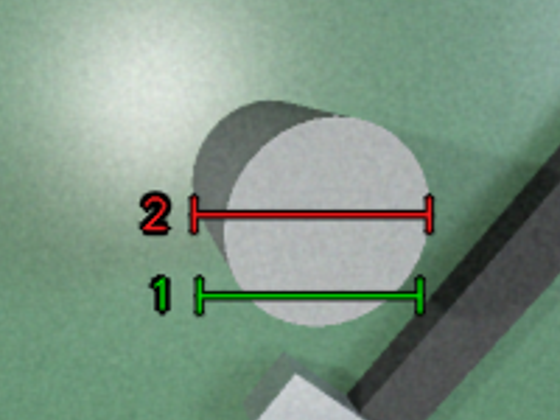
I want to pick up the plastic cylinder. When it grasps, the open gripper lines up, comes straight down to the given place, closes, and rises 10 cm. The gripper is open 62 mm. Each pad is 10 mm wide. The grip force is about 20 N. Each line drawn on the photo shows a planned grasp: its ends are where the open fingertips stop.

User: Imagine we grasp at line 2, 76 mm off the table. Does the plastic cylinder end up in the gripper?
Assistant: Yes.
